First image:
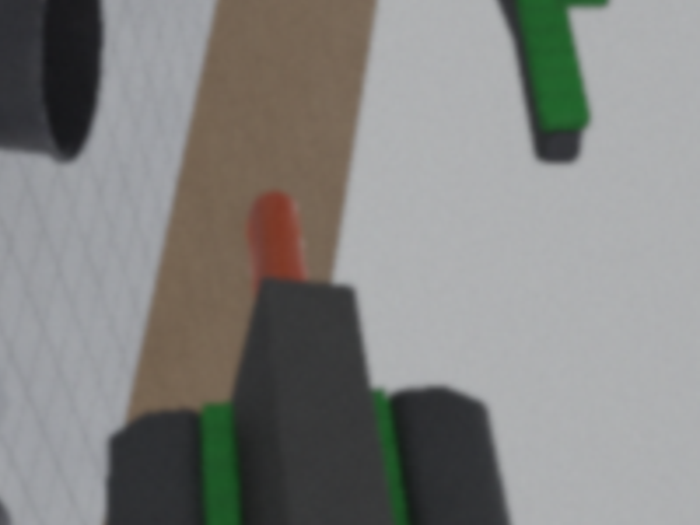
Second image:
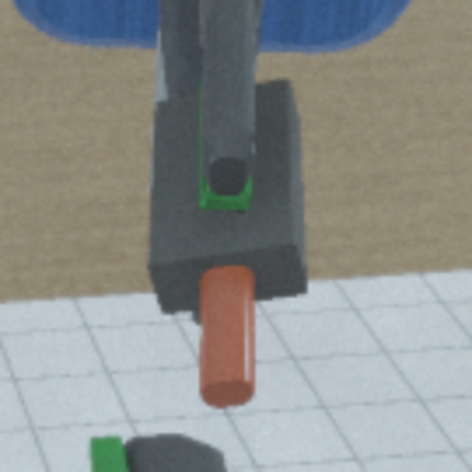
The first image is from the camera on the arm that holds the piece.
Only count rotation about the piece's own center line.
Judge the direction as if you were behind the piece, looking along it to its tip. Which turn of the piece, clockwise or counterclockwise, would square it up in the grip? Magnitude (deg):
counterclockwise, 15 deg

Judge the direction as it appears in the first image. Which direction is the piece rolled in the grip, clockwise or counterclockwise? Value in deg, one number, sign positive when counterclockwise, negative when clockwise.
-15
